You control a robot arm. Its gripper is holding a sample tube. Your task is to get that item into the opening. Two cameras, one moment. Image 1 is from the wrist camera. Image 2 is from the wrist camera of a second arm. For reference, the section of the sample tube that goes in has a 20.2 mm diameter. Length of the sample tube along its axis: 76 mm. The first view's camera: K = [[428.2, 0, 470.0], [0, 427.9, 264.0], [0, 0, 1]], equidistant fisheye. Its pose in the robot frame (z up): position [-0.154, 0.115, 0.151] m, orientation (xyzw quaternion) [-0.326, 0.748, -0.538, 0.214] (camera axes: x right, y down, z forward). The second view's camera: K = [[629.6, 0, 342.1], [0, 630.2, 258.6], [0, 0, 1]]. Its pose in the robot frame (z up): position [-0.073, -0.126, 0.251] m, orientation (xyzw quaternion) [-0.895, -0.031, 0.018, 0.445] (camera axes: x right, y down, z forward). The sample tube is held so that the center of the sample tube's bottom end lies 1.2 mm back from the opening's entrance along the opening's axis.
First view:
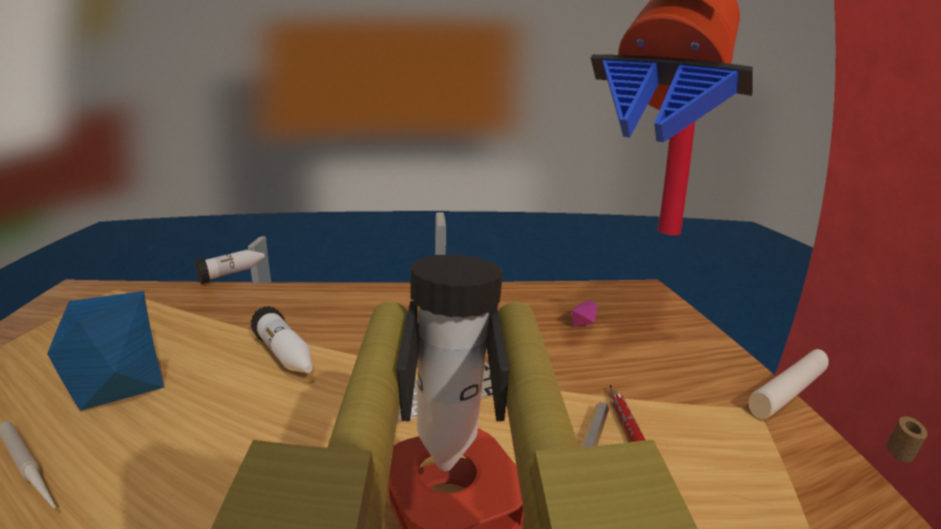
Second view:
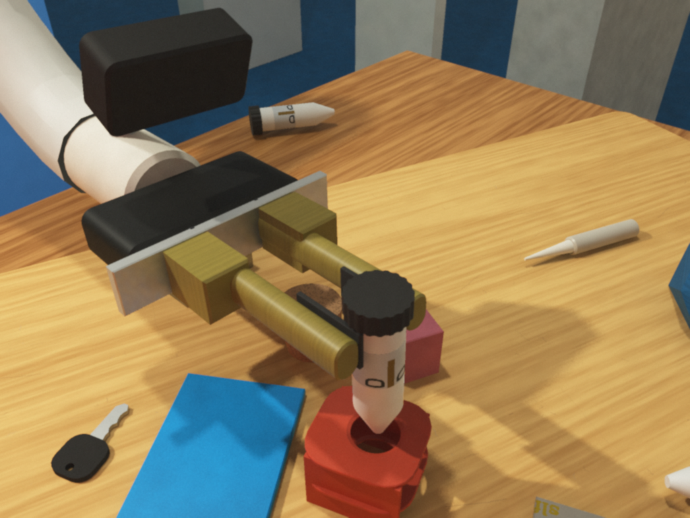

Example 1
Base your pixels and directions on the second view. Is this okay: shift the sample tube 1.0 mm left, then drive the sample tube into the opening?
Yes. It's already straight, so go ahead.
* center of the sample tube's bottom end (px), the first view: (445, 466)
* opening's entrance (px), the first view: (447, 469)
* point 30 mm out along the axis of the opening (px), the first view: (447, 406)
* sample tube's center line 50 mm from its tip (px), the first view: (451, 349)
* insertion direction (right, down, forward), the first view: [-0.03, 0.94, 0.33]
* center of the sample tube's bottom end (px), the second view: (378, 428)
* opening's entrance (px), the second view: (375, 430)
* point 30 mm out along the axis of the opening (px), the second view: (377, 382)
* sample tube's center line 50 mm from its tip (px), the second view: (378, 345)
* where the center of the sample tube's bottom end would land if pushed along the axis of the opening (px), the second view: (378, 430)
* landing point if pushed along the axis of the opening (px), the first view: (445, 468)
